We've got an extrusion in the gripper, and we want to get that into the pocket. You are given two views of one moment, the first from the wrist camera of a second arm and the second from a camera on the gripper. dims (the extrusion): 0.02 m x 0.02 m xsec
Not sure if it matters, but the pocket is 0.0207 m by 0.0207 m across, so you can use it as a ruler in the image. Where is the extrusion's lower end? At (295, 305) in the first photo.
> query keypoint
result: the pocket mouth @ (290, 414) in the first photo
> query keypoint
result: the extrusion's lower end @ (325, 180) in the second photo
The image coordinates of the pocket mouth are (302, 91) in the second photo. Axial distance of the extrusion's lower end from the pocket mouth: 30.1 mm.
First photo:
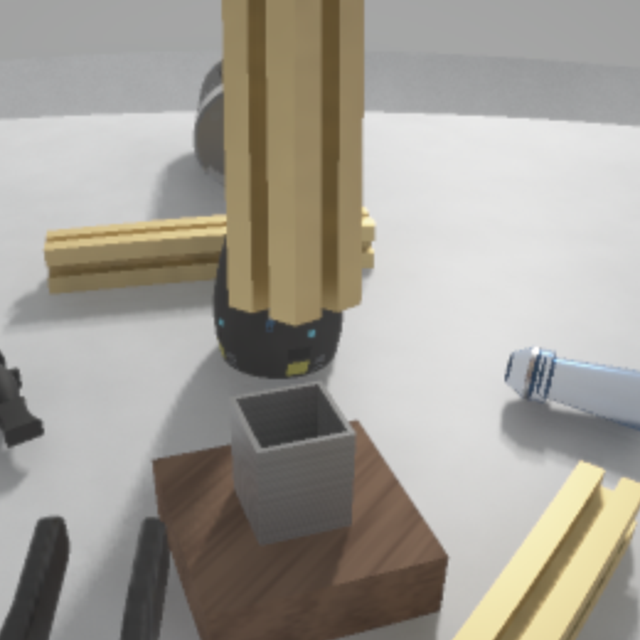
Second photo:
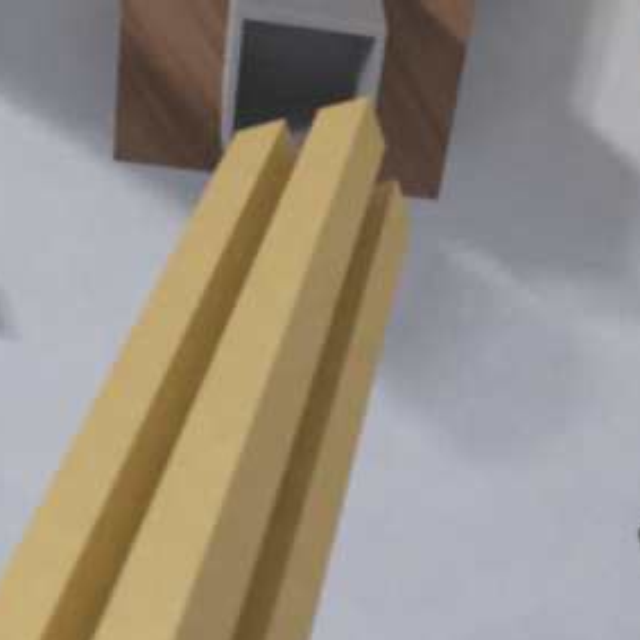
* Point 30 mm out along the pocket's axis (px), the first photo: (290, 300)
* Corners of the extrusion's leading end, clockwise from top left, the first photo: (228, 306), (294, 287), (361, 304), (295, 325)
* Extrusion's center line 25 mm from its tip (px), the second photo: (298, 252)
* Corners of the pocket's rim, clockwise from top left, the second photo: (243, 18), (377, 37), (357, 159), (230, 143)
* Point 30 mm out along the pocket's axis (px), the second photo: (307, 178)
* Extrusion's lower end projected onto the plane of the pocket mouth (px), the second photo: (318, 92)
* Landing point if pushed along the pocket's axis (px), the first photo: (294, 420)

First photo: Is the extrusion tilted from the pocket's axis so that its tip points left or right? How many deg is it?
0°

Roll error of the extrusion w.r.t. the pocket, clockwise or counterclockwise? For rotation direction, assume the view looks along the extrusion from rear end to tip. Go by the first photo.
Counterclockwise

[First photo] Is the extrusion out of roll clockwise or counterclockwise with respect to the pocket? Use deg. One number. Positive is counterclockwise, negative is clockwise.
27

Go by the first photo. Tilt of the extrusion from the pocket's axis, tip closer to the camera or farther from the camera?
Closer

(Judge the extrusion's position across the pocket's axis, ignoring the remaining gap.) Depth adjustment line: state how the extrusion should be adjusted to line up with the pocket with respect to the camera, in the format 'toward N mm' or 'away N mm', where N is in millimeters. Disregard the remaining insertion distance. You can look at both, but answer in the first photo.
away 2.3 mm

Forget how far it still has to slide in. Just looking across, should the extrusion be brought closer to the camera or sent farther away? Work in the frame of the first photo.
farther away

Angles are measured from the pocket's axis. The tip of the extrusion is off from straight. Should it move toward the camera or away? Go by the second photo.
toward

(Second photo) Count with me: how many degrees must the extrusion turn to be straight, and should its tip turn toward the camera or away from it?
5 degrees, toward the camera.
